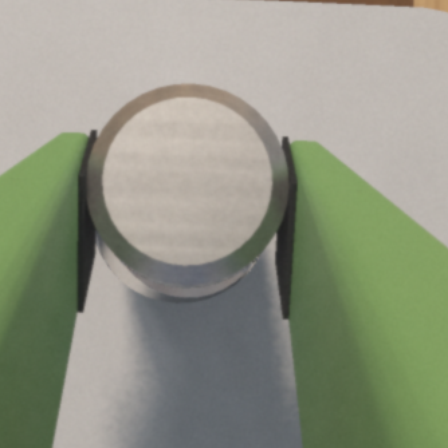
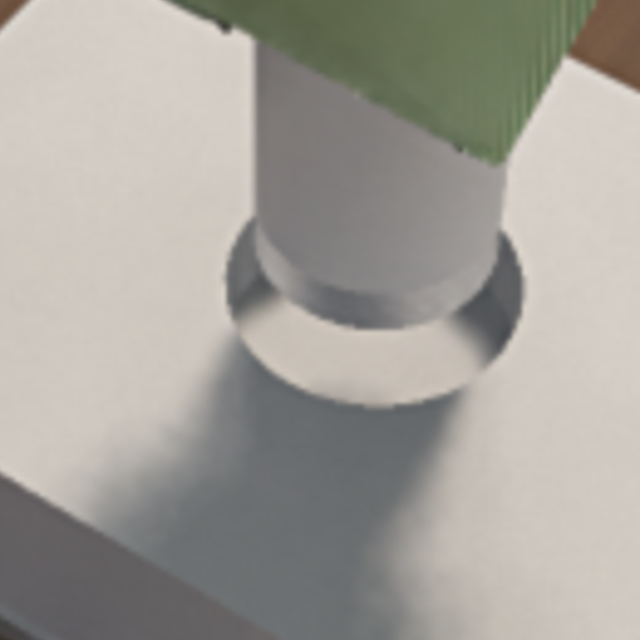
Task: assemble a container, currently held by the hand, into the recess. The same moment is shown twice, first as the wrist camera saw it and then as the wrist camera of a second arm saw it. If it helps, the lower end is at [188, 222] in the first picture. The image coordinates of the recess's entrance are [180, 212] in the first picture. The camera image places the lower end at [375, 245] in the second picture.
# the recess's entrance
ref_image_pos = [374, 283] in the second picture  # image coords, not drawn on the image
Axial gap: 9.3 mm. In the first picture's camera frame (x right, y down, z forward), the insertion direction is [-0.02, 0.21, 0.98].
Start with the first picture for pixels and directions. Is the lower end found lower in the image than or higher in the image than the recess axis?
Lower
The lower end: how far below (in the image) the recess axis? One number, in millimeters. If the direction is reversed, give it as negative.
+2.6
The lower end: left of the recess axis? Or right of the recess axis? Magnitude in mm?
Right, 1.2 mm
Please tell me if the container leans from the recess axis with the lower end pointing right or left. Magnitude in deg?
0 degrees
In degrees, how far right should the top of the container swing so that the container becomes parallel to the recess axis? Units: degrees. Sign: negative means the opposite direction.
0
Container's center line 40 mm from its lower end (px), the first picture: [187, 190]
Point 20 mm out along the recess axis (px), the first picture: [180, 196]
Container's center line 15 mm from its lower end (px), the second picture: [381, 139]
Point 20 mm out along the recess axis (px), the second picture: [383, 146]
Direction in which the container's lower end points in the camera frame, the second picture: [0.00, 0.63, 0.78]
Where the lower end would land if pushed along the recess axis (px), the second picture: [371, 306]
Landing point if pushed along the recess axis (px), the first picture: [188, 228]
